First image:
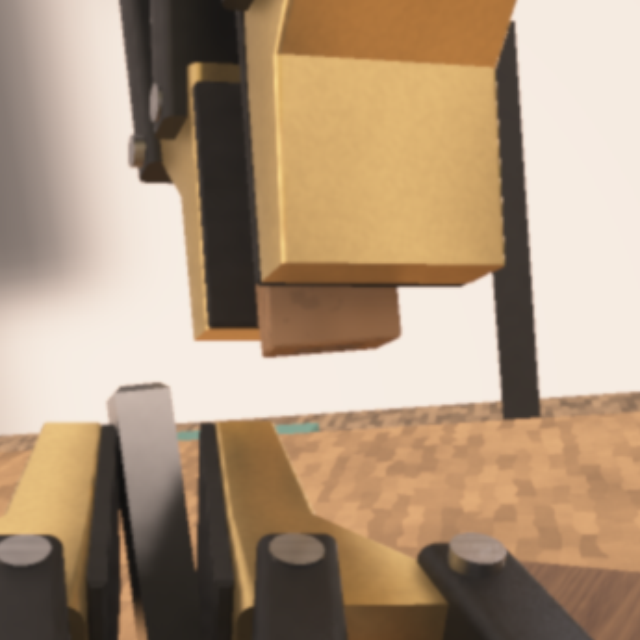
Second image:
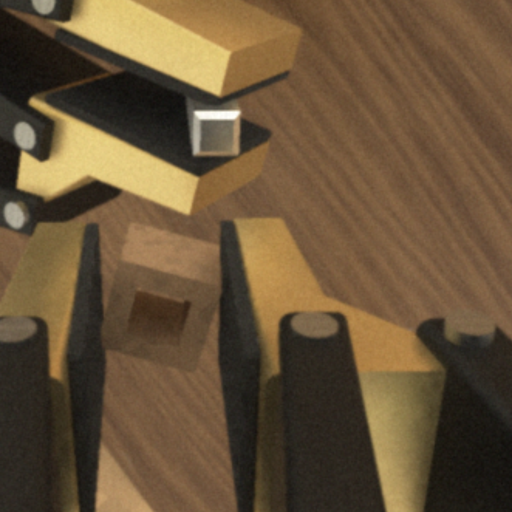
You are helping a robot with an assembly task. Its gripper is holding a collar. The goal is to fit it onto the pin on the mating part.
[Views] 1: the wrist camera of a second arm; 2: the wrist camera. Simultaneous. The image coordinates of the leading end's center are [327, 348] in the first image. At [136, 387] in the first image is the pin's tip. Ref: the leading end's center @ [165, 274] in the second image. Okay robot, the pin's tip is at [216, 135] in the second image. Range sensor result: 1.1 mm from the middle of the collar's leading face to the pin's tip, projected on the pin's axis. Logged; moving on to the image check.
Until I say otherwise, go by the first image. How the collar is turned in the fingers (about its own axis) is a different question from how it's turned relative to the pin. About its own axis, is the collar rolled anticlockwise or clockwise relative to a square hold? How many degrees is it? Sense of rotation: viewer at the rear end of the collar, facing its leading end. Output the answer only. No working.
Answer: clockwise, 15 deg

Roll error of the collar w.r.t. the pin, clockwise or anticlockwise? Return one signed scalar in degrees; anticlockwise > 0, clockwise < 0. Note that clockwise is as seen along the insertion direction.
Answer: -14

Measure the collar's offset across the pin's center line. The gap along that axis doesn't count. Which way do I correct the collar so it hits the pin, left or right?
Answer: left

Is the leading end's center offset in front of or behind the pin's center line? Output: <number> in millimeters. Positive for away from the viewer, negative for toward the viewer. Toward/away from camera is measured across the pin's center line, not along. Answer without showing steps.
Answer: -0.5

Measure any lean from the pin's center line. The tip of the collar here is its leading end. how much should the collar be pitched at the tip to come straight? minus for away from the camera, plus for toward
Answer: +5°

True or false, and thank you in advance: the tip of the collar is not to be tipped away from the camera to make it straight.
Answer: True
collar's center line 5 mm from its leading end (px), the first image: [324, 303]
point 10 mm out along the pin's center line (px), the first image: [125, 300]
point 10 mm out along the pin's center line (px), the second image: [222, 158]
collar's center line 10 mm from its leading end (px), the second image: [159, 310]
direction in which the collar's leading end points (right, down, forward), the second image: [0.14, -0.39, 0.91]
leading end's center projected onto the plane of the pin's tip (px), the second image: [165, 271]
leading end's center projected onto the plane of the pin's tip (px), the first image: [329, 358]
